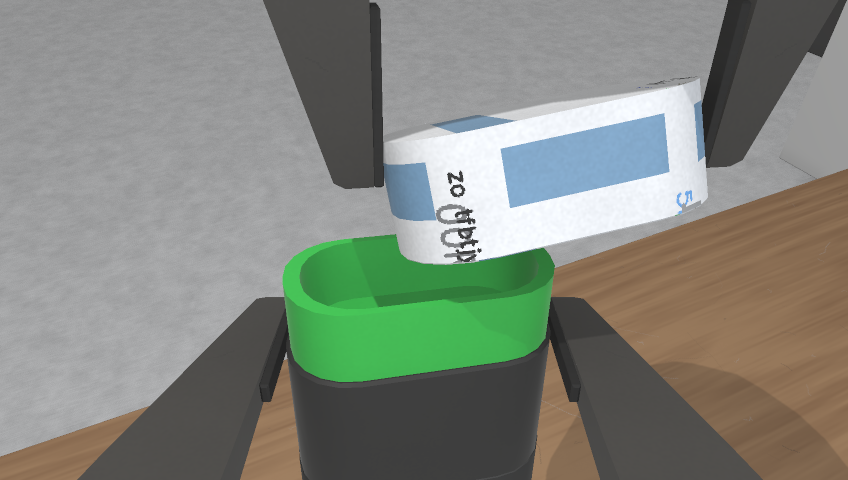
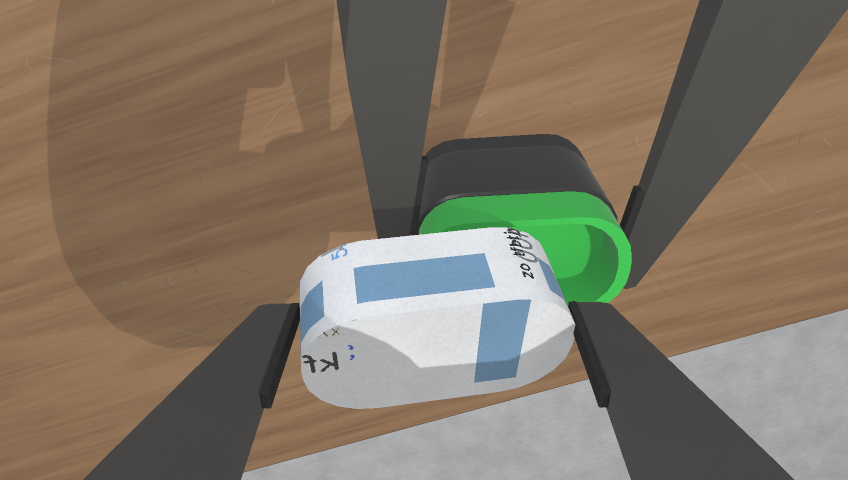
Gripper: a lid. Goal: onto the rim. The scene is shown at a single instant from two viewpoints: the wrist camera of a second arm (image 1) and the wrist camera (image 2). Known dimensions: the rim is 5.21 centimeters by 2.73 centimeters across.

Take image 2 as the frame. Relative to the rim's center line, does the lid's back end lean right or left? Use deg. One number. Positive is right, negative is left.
7

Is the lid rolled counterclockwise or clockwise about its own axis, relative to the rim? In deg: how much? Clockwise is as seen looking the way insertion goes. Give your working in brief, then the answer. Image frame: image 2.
Across its leading end, its midline runs from (300, 297) to (544, 270)
Matched to the rim, that would run from (301, 302) to (545, 266)
So it's rolled about 3° clockwise
Answer: Clockwise, 3 degrees

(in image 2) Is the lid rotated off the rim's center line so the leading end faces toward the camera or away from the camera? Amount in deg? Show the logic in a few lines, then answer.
Leading end at (425, 284)
20 mm back along its center line: (440, 354)
If it were straight, that would be at (424, 337)
The difference has a component of 21.9 px away from the camera
At about 3.88 px/mm, that's 21.9 / 3.88 = 5.6 mm
Its back end leans asin(5.6 / 20) = 16° that way, so its leading end points toward the camera
Answer: Toward, 16 degrees

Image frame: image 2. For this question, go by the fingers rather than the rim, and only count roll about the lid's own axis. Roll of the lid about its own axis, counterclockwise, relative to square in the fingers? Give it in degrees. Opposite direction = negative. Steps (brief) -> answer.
Across its leading end, its midline runs from (300, 297) to (544, 270)
Square in the fingers, that would run from (301, 299) to (545, 268)
So it's rolled about 1° clockwise
Answer: -1

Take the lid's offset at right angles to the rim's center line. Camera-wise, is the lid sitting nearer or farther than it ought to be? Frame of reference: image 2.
nearer

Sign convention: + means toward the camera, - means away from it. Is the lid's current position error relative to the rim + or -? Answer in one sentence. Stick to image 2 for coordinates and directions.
The error is +.
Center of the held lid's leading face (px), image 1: (548, 219)
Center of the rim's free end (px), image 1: (420, 265)
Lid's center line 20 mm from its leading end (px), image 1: (533, 112)
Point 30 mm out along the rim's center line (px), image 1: (421, 113)
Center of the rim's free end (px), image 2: (523, 270)
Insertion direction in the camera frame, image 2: [0.01, -0.49, 0.87]
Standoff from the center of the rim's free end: 9.2 mm
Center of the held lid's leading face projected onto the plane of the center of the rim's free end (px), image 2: (425, 263)
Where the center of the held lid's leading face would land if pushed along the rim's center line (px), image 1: (543, 261)

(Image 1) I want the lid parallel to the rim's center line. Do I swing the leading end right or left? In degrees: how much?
Left, 13 degrees

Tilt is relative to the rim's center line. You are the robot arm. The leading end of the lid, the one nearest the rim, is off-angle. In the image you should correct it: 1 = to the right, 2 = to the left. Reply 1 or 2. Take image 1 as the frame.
2

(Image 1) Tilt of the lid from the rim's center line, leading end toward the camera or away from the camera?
Toward

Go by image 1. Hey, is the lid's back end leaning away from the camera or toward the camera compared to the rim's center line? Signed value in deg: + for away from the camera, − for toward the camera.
12

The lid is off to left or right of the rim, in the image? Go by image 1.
Right

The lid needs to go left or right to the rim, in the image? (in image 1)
Left
